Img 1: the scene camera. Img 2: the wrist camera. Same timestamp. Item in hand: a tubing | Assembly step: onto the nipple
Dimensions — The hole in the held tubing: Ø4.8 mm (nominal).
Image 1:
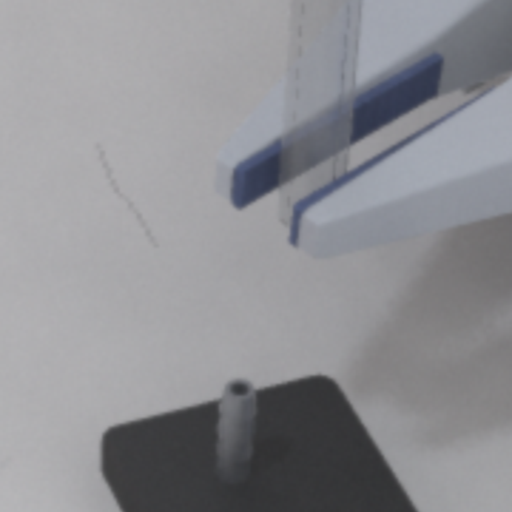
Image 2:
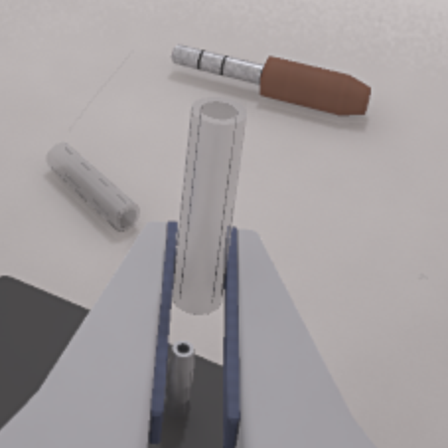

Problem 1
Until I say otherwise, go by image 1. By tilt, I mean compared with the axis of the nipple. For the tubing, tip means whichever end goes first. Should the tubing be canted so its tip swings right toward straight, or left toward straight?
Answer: Left
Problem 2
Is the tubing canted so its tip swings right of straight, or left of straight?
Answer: Right
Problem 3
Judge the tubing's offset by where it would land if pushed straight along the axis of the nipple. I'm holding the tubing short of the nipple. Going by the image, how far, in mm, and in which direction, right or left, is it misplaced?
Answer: 6 mm, right
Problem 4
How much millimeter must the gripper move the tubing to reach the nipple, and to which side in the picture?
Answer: 6 mm to the left
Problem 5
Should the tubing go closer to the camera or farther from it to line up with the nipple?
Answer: Closer
